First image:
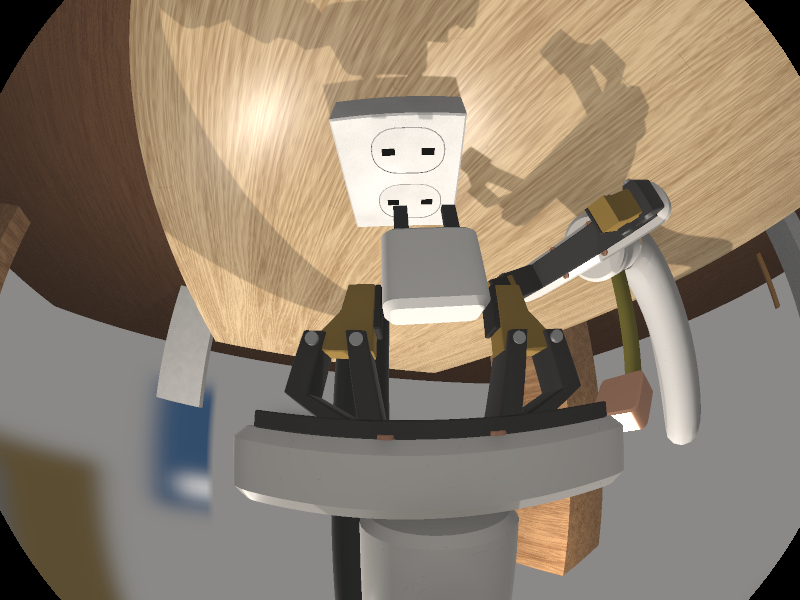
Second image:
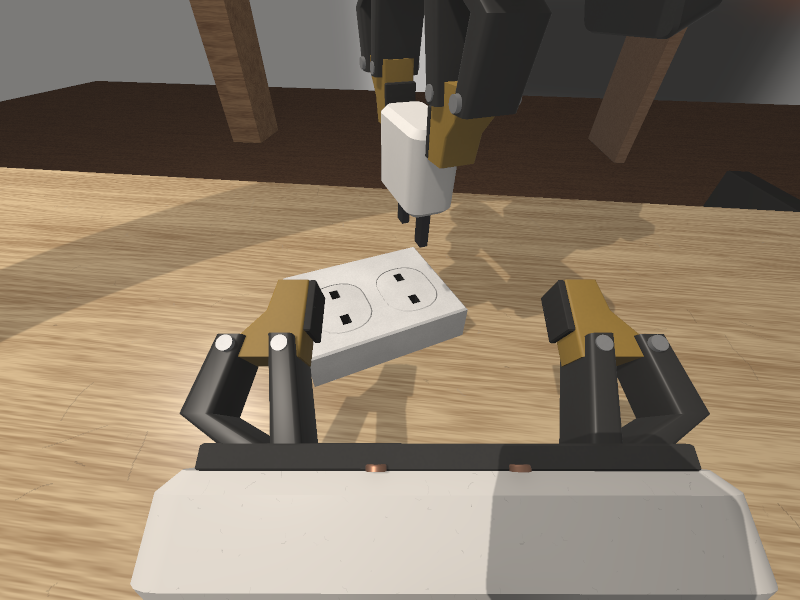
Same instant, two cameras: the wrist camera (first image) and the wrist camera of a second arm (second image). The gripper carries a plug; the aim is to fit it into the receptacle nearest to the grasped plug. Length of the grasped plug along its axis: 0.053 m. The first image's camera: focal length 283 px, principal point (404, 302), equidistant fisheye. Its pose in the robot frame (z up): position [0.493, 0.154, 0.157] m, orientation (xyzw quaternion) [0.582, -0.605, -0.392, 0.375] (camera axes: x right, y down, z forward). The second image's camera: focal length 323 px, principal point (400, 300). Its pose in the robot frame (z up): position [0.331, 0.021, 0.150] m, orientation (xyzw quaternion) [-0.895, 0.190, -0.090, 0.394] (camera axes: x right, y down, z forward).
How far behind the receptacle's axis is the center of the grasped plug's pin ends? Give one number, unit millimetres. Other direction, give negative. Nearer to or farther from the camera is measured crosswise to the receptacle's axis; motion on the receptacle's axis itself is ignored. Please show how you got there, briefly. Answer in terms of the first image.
The first image: tip at (424, 206), receptacle at (408, 151)
The second image: tip at (411, 231), receptacle at (406, 287)
Let g be the gap along the axis, d the offset away from the first image's camera, and s the offset to the right in the first image
s ≈ 6.9 mm
In the first image it looks 25.7 mm out along the axis: 0.58 g + 0.82 d - 0.03 s = 25.7
In the second image it looks 28.2 mm out along the axis: 0.76 g - 0.29 d - 0.57 s = 28.2
Solving: g = 42.8 mm, d = 1.3 mm
So: 1.3

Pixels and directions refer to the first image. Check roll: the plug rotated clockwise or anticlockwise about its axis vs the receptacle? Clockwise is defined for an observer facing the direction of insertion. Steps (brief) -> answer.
Across its tip, its midline runs from (393, 208) to (454, 206)
Matched to the receptacle, that would run from (393, 208) to (454, 205)
So it's rolled about 2° clockwise
So: Clockwise

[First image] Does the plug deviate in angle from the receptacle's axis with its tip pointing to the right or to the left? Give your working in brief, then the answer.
Tip at (424, 206)
50 mm back along its center line: (436, 307)
If it were straight, that would be at (428, 307)
The difference has a component of 7.5 px to the right
At about 2.7 px/mm, that's 7.5 / 2.7 = 2.8 mm
Its back end leans asin(2.8 / 50) = 3° that way, so its tip points to the left
So: Left

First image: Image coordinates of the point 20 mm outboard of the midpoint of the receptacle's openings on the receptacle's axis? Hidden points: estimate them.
(408, 173)

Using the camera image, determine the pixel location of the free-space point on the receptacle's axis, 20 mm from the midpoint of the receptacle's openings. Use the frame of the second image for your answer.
(407, 260)

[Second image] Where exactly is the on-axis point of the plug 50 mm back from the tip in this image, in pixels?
(418, 123)

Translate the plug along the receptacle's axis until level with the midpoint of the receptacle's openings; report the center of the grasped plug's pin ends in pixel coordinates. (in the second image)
(409, 295)

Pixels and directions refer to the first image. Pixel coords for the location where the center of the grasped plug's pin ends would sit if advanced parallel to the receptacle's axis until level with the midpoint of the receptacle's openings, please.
(420, 153)
